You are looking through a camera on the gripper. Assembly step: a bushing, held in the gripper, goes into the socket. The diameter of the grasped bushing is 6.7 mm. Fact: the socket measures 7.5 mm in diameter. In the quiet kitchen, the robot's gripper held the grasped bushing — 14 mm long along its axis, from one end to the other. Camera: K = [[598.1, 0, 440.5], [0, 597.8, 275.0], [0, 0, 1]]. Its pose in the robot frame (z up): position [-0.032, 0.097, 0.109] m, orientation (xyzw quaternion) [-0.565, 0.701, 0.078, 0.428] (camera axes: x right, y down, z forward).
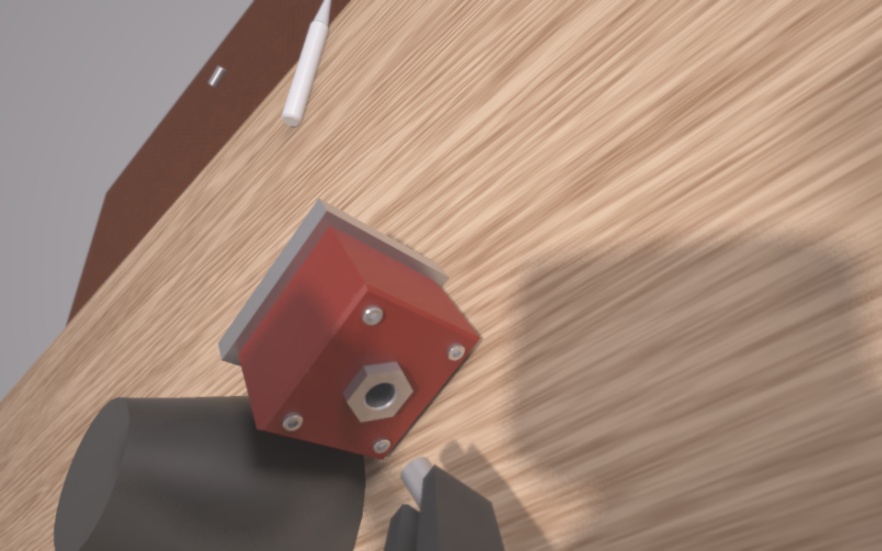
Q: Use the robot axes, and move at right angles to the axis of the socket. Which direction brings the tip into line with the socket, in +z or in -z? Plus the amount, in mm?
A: -z, 1.5 mm
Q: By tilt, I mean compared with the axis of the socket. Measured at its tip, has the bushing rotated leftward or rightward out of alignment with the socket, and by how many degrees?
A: Leftward, 5°
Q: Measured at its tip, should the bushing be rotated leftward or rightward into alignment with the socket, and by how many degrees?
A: Rightward, 5°
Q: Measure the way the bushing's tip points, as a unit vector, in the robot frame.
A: [0.80, 0.59, 0.12]
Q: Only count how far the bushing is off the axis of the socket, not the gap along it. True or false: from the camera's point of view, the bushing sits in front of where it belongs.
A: True
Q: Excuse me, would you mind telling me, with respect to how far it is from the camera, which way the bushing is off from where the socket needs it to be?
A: Too near the camera
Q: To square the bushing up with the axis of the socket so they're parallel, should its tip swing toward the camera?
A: No
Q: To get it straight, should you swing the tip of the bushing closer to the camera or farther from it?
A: farther
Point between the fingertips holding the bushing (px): (440, 506)
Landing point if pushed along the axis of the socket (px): (377, 393)
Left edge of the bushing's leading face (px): (400, 478)
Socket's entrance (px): (380, 396)
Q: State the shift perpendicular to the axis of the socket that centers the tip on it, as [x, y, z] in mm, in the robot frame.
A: [-0.2, 0.3, -1.5]
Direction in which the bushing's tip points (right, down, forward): [-0.50, -0.53, 0.68]
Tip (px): (415, 469)
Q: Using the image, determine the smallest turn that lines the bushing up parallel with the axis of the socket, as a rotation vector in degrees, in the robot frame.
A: [-4, 6, -1]
